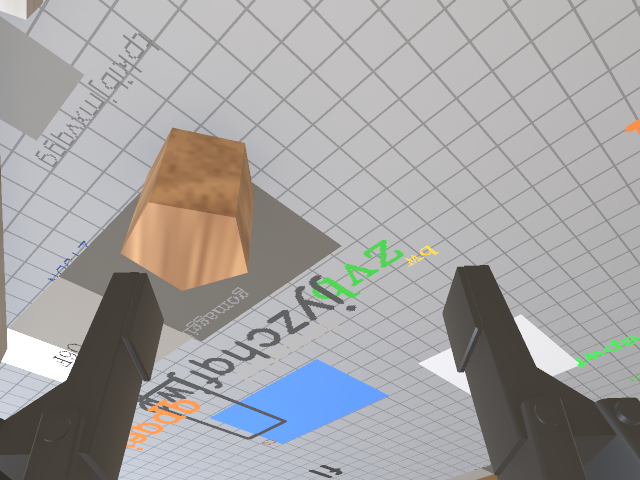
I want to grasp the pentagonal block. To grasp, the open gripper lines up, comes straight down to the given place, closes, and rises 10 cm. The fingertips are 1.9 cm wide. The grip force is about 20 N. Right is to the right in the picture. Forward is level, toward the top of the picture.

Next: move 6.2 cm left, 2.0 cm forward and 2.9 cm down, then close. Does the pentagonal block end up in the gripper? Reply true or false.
false
